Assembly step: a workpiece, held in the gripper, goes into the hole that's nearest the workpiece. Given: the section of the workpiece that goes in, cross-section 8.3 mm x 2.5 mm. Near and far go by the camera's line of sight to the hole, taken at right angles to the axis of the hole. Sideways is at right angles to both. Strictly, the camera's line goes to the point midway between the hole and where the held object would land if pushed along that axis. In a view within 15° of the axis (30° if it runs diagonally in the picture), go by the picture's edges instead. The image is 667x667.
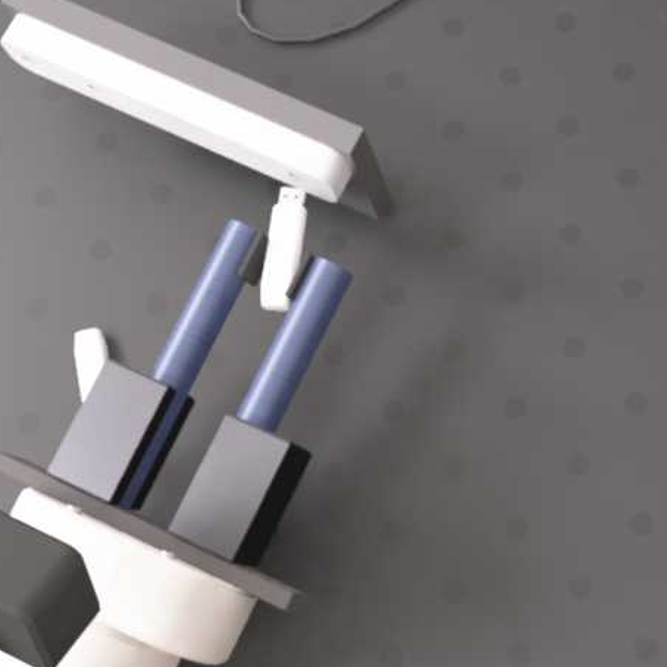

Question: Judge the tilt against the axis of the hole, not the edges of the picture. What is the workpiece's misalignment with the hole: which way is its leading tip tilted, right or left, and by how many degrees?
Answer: Left, 18 degrees
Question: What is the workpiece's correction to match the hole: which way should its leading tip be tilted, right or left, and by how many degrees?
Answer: Right, 18 degrees
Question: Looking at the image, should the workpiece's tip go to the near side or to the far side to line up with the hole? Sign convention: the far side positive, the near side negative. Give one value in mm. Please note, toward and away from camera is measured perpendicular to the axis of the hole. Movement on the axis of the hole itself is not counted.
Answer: 1
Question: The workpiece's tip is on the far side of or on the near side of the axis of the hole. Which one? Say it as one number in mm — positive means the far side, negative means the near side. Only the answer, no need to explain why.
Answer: -1
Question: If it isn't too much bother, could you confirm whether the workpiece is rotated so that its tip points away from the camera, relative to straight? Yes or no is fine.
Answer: Yes
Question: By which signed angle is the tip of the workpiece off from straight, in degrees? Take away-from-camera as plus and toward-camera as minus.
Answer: +10°
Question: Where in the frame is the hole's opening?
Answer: (299, 178)
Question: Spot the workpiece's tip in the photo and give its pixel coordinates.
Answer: (293, 189)
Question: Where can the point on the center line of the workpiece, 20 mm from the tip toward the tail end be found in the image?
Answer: (285, 244)
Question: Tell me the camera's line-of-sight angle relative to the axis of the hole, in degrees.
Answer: 75°
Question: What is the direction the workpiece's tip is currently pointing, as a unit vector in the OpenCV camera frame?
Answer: [0.07, -0.95, 0.30]
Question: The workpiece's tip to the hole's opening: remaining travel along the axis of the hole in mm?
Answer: 5 mm
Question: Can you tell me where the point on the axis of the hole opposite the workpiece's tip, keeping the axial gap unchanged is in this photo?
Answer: (292, 189)
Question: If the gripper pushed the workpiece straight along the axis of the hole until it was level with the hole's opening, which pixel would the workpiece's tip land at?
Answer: (299, 177)
